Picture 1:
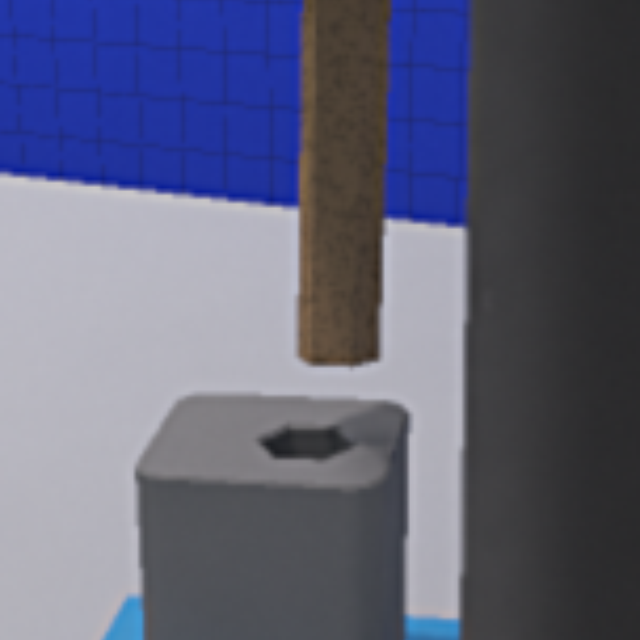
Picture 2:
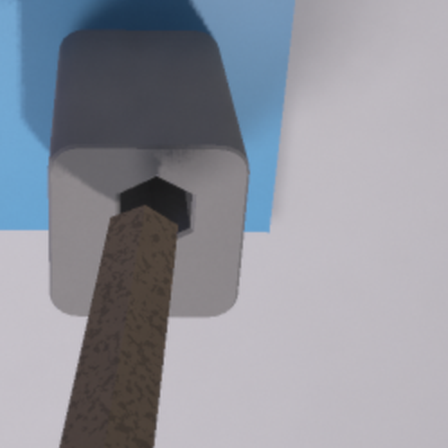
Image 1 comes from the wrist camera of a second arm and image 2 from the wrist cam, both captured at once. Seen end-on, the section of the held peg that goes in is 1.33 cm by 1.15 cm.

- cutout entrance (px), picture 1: (307, 441)
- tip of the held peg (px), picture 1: (338, 358)
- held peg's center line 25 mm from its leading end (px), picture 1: (342, 197)
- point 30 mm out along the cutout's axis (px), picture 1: (306, 258)
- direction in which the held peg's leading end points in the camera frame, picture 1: [0.03, 0.93, 0.36]
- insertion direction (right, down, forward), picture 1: [0.06, 0.87, 0.49]
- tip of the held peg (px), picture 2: (143, 237)
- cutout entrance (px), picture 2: (155, 212)
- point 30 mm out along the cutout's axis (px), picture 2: (165, 329)
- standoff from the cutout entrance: 13 mm
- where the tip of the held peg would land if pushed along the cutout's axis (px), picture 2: (140, 192)
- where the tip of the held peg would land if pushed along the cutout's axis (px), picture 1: (338, 435)
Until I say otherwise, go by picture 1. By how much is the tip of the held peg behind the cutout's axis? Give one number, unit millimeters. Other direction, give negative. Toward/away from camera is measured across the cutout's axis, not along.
2
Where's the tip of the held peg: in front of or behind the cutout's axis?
behind
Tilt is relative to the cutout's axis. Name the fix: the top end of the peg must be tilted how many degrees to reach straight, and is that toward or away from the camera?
8 degrees toward the camera
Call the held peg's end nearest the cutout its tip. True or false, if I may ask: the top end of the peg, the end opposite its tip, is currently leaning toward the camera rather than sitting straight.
False
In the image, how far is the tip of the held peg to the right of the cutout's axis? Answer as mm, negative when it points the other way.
5
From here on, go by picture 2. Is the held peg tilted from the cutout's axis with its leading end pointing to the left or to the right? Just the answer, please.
right
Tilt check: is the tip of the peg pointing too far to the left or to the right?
right
